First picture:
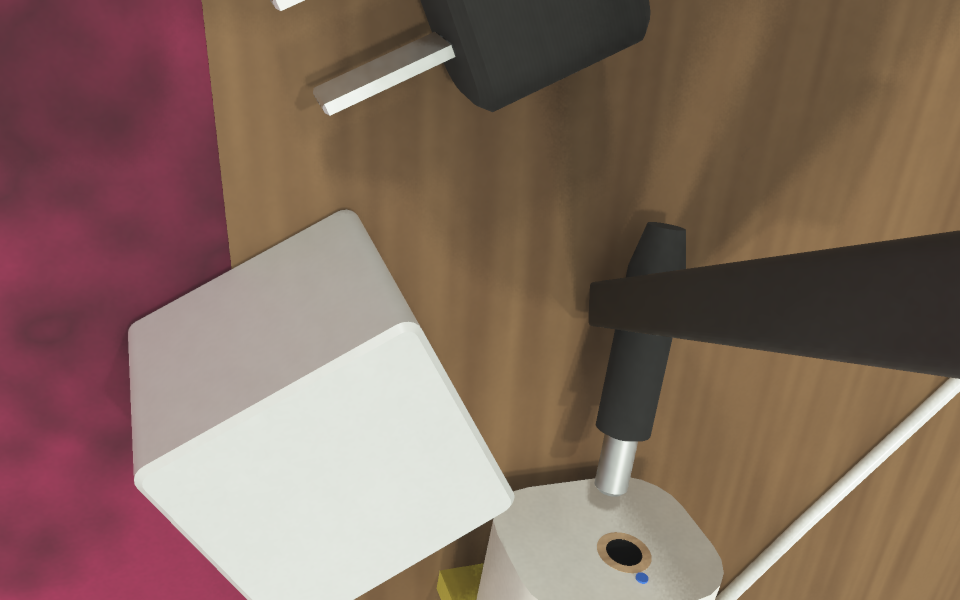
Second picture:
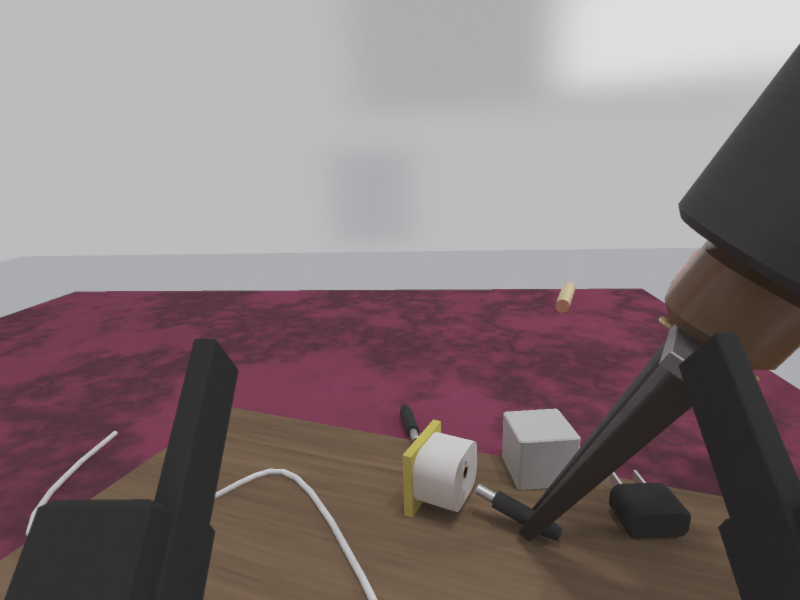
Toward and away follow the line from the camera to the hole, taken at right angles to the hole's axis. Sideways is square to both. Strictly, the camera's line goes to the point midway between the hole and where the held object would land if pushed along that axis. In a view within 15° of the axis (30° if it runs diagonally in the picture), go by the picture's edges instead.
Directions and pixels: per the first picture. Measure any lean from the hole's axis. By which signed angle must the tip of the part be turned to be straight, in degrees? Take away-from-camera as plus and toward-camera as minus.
+13.0°

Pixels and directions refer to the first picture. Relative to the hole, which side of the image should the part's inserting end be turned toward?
Left

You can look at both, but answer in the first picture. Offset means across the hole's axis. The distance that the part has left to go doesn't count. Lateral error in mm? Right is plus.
-4.9 mm

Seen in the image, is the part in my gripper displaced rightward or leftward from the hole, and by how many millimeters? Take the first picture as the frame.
Leftward, 4.9 mm

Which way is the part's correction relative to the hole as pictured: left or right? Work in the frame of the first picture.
Right

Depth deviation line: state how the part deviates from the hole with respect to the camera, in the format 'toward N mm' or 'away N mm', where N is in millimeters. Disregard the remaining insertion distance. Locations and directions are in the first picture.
away 6.0 mm
